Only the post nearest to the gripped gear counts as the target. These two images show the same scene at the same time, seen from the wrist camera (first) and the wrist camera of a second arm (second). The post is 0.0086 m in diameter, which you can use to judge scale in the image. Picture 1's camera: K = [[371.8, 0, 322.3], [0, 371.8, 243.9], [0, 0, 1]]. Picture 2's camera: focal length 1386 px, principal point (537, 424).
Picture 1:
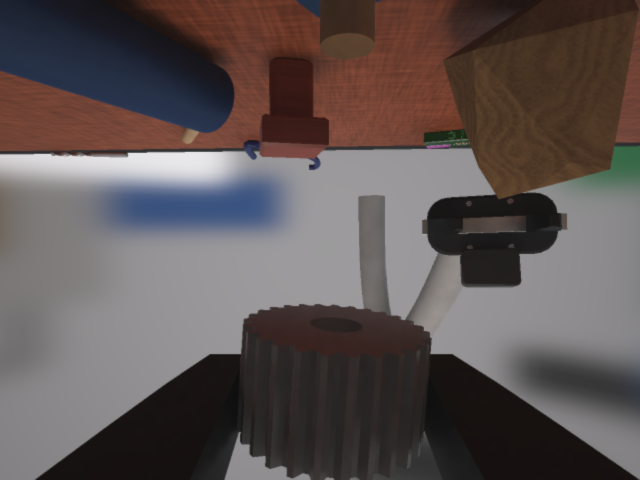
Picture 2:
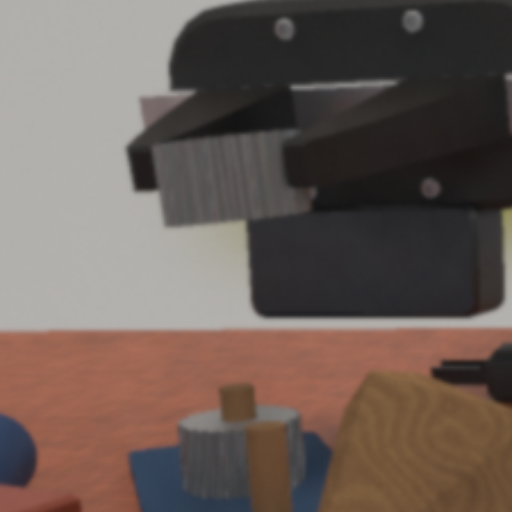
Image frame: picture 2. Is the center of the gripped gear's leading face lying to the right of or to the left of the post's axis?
left
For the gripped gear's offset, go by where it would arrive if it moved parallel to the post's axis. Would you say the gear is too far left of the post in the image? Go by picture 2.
Yes
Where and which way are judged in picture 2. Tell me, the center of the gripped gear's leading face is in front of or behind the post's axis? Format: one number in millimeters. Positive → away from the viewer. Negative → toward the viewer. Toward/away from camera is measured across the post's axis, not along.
0
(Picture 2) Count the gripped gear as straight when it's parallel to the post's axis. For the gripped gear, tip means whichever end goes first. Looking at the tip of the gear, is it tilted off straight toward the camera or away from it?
Toward
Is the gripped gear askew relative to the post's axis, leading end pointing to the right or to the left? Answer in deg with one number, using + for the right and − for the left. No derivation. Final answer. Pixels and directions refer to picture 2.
3
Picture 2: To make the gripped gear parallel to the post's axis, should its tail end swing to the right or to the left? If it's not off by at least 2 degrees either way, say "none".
right
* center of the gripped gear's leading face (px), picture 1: (336, 324)
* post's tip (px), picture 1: (347, 47)
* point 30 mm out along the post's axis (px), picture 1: (346, 238)
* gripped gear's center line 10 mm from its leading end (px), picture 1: (332, 383)
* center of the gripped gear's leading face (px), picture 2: (238, 218)
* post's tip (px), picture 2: (264, 425)
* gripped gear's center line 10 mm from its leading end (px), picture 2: (231, 170)
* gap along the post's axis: 44 mm
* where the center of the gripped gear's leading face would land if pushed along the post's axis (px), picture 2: (257, 425)
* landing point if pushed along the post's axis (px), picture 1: (336, 48)
